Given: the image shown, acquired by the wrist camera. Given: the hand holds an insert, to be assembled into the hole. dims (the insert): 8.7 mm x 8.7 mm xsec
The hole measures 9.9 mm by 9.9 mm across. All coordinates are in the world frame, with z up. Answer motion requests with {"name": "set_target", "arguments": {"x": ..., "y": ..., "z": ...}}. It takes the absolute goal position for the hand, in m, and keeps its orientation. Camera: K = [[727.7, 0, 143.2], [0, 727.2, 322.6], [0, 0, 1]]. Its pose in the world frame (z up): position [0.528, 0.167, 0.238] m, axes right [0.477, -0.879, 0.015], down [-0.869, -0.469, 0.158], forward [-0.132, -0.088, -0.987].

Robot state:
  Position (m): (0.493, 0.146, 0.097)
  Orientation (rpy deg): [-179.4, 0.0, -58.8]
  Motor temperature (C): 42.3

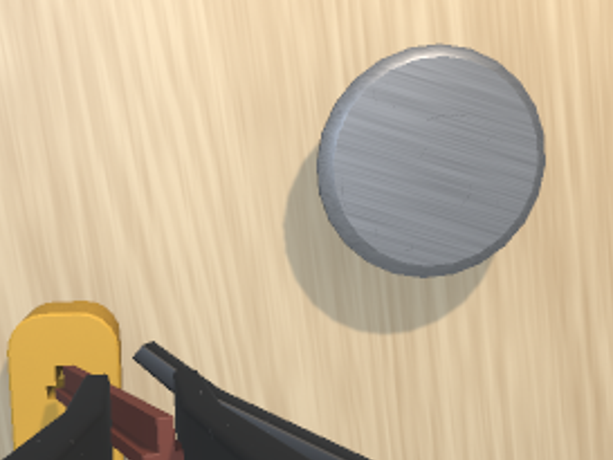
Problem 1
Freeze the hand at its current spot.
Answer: {"name": "set_target", "arguments": {"x": 0.493, "y": 0.146, "z": 0.097}}
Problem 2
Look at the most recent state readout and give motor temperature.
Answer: 42.3 C
